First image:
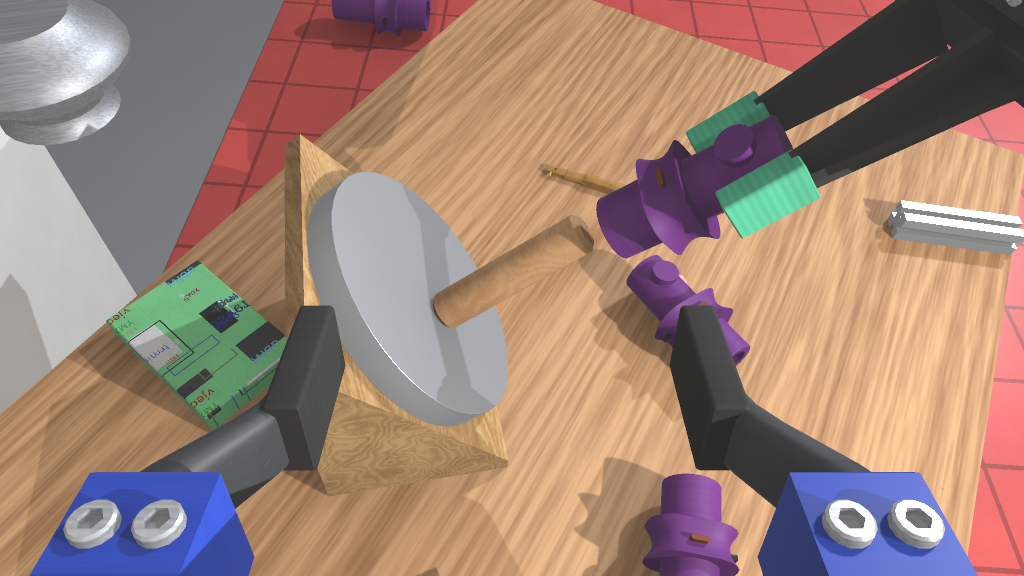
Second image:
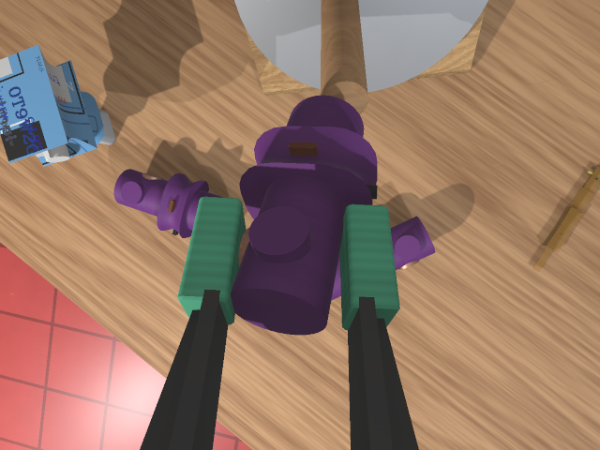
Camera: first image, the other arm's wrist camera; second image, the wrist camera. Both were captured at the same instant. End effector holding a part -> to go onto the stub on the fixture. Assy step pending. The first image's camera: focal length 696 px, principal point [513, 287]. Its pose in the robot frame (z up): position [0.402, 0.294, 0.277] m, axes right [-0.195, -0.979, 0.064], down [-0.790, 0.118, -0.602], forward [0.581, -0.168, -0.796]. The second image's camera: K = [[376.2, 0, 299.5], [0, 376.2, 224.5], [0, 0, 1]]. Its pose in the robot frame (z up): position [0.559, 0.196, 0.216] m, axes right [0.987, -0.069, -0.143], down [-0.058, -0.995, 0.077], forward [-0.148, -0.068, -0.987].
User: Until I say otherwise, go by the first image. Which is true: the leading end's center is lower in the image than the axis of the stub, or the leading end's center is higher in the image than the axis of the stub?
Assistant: Lower
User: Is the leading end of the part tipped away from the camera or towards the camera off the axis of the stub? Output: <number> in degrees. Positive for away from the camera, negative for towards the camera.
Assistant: 10.2
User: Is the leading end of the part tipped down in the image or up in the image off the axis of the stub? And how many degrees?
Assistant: Up, 3.9 degrees
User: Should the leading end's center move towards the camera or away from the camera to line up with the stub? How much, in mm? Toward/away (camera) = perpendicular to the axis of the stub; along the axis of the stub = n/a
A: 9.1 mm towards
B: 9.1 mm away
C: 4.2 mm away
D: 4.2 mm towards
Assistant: C
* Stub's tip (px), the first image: [586, 230]
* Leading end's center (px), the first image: [613, 228]
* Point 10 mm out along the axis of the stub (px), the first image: [610, 216]
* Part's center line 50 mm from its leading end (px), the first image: [751, 163]
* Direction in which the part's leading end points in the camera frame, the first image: [-0.78, 0.36, 0.51]
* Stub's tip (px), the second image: [344, 105]
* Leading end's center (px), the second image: [326, 127]
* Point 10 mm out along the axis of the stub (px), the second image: [345, 127]
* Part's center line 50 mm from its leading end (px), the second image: [289, 267]
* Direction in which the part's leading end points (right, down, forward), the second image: [0.21, -0.78, 0.59]
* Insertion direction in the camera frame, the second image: [0.03, -0.84, 0.54]
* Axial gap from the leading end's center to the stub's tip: 9.9 mm
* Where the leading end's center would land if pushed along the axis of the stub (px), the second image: [325, 106]
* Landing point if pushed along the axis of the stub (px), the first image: [589, 242]
